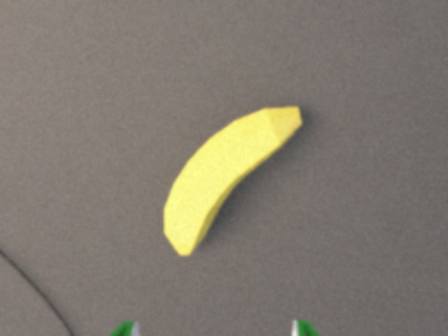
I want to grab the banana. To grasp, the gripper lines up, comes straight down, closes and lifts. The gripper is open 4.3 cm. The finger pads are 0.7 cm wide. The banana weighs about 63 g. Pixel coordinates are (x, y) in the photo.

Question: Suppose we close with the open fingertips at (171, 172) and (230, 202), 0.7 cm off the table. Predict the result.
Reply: It's held firmly, and lifts cleanly.
